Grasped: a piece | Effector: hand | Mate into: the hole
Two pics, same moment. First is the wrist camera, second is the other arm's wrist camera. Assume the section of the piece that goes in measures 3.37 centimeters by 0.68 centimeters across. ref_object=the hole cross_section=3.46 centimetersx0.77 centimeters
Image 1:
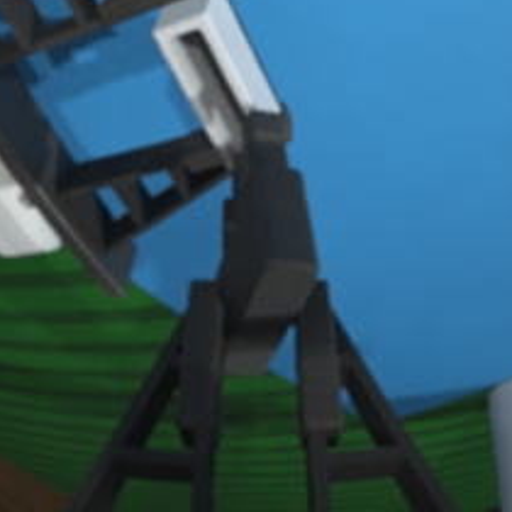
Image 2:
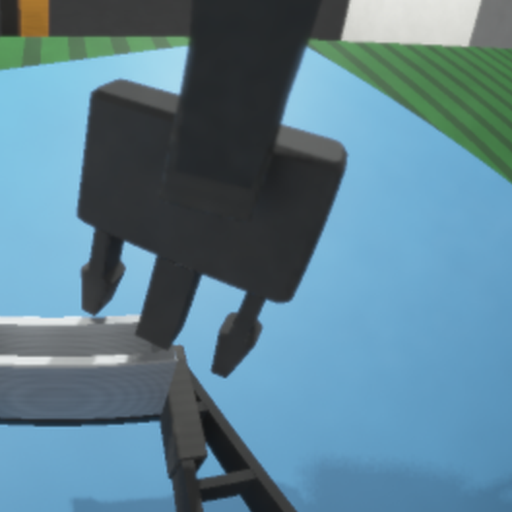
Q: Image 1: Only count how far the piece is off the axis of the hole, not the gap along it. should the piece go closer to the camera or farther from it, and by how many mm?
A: closer to the camera, 14.9 mm
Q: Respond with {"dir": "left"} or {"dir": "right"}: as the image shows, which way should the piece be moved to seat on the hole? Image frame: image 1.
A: {"dir": "left"}
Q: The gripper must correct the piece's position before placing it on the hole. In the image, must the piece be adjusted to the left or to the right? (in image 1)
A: To the left
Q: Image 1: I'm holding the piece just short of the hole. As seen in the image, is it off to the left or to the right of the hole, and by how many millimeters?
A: To the right, 7.8 mm
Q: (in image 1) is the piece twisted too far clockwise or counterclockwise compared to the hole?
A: clockwise
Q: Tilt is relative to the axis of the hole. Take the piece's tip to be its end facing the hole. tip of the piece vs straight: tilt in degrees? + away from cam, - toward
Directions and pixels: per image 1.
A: -4°
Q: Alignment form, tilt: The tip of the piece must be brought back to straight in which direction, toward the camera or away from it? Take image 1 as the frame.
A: The tip must be brought back 4° away from the camera.
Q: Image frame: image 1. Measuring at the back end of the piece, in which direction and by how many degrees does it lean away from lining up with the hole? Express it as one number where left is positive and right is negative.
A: -5°
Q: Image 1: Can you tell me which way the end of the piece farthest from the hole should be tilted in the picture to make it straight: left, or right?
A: Left
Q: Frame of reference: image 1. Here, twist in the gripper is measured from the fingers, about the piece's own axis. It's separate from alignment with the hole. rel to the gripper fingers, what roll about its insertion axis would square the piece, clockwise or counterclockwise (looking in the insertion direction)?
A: counterclockwise
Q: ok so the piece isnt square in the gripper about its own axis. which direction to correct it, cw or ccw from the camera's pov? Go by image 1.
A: ccw
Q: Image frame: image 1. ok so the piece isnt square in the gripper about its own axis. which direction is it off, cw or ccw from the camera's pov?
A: cw
